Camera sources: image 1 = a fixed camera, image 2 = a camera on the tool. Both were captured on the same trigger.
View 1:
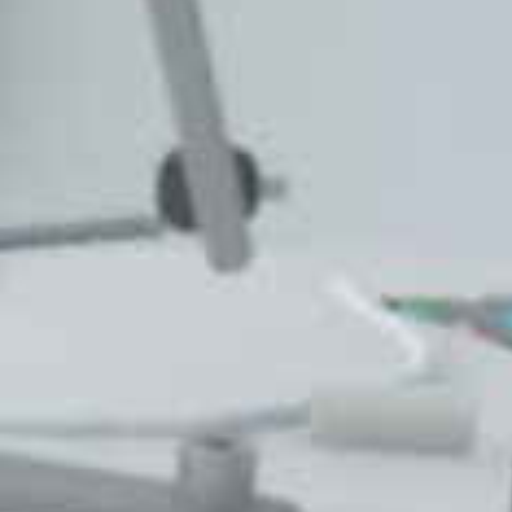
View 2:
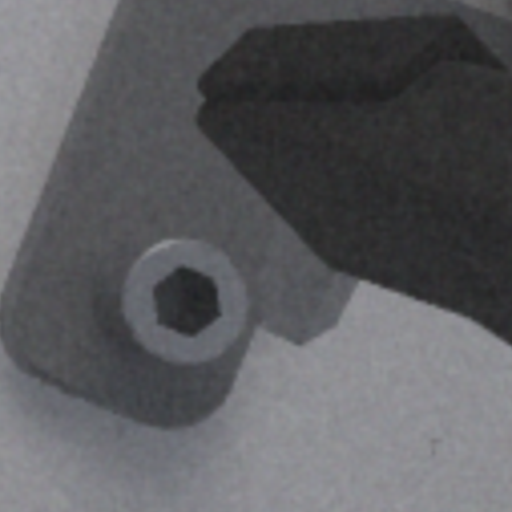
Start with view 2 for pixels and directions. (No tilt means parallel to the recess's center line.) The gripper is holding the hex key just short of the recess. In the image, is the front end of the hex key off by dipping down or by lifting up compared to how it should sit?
down
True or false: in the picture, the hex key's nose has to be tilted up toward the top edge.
True
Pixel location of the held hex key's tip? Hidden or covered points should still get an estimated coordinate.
(294, 308)
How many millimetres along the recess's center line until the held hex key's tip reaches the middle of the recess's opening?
27.8 mm
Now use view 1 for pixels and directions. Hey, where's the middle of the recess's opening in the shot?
(219, 445)
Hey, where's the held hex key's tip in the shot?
(232, 265)
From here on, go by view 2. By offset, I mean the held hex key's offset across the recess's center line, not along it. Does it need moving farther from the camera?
Yes.
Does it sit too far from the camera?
No.
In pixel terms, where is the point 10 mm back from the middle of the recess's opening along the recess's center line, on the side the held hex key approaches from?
(230, 306)
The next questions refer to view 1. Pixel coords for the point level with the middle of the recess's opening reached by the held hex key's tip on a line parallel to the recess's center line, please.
(215, 448)
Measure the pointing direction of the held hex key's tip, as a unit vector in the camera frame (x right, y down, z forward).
[0.29, 0.79, 0.54]
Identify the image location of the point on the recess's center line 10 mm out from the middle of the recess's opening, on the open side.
(225, 380)
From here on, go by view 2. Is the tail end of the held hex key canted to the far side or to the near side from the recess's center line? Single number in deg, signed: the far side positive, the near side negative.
-20
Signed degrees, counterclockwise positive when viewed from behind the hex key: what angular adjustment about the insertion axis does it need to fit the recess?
+7
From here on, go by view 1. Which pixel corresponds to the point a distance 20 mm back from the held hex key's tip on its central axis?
(204, 143)
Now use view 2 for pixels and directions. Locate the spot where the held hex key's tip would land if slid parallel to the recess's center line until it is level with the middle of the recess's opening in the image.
(164, 294)
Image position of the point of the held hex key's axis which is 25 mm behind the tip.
(331, 225)
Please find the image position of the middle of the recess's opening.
(186, 301)
